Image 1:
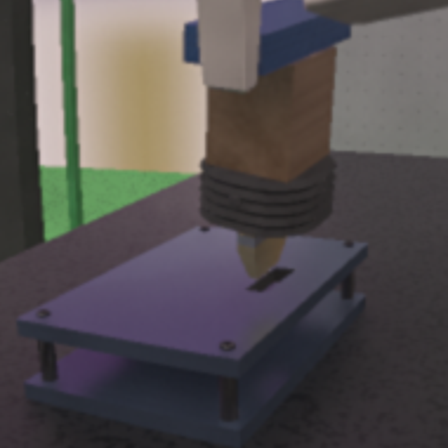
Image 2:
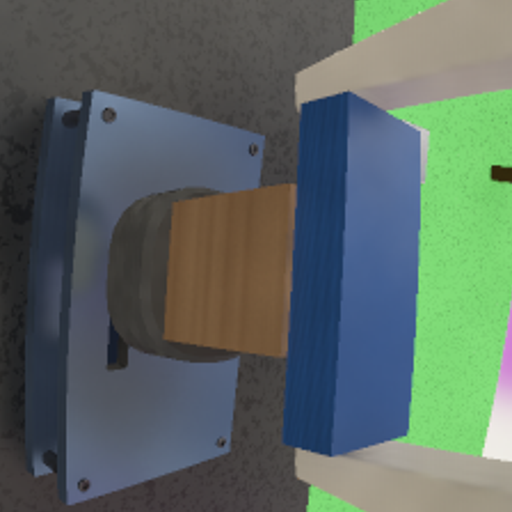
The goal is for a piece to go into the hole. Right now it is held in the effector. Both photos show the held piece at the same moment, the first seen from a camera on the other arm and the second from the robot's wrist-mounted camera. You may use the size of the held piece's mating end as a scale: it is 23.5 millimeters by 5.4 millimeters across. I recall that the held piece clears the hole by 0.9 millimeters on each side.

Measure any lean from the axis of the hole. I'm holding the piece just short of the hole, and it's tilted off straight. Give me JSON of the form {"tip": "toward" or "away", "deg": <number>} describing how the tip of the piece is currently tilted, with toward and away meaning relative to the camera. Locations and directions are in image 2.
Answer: {"tip": "away", "deg": 8.9}
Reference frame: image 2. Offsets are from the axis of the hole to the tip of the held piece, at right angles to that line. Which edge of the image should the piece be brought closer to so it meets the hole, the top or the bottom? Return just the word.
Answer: bottom
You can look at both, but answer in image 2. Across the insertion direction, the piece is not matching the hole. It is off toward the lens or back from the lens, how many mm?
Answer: Toward the lens, 7.9 mm.
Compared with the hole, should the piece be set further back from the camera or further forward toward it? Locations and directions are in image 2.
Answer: Further back
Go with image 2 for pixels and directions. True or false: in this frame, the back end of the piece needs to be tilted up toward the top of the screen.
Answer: False
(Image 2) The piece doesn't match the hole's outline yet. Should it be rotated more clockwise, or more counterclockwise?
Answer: It should be rotated more counterclockwise.
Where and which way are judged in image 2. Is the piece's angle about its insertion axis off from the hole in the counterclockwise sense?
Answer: No.
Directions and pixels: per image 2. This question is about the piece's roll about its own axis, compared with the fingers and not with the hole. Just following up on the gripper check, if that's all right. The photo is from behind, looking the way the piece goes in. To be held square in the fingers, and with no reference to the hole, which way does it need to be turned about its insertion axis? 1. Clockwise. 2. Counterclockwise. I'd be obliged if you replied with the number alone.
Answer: 2
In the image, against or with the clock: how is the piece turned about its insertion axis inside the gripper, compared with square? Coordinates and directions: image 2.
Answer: with the clock
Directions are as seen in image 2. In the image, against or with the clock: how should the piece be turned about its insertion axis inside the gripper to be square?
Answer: against the clock
